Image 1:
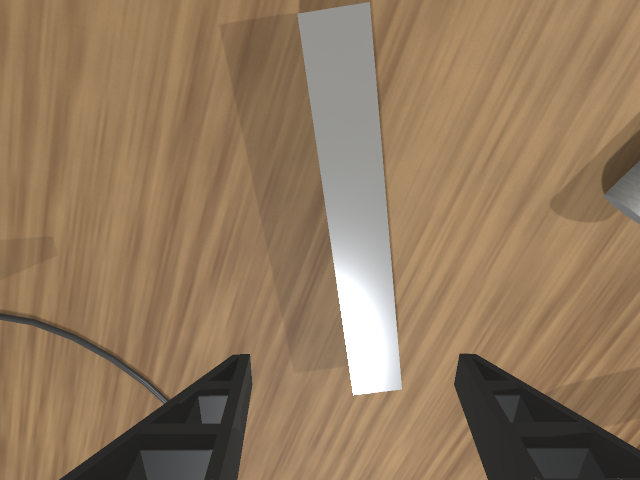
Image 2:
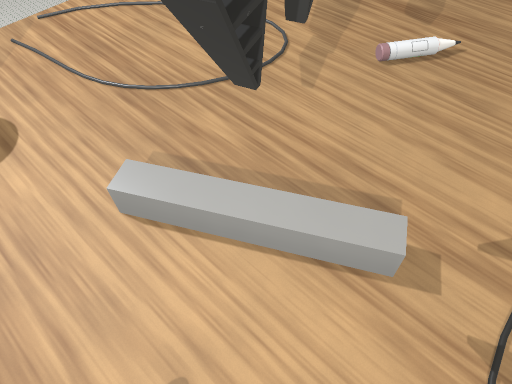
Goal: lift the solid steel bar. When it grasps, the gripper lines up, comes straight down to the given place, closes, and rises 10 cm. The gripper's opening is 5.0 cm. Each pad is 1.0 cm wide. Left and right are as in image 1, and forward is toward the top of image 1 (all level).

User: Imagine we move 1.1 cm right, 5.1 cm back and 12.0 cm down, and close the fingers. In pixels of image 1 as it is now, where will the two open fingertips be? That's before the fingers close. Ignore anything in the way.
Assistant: [307, 291] and [398, 291]

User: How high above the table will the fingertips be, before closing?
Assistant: 1.1 cm

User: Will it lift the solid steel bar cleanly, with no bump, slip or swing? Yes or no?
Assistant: No

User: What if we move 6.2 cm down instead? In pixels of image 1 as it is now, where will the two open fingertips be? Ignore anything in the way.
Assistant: [273, 256] and [406, 256]

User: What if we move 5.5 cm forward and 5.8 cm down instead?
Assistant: [264, 105] and [423, 106]

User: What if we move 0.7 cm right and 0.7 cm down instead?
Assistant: [283, 350] and [476, 350]
